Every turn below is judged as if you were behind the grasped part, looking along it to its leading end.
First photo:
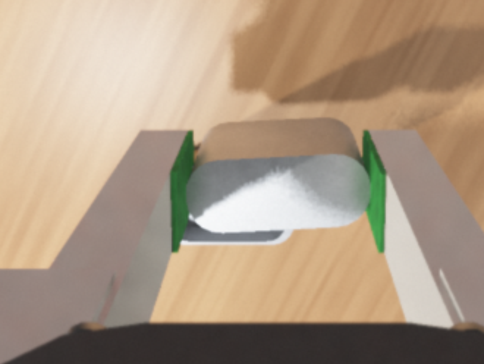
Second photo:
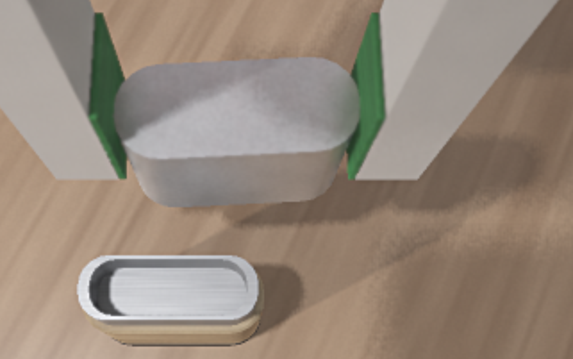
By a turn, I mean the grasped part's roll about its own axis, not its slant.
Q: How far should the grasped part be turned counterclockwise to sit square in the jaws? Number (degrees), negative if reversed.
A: -3
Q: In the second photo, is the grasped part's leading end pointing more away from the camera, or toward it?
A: Away
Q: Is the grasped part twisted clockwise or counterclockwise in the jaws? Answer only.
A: Counterclockwise
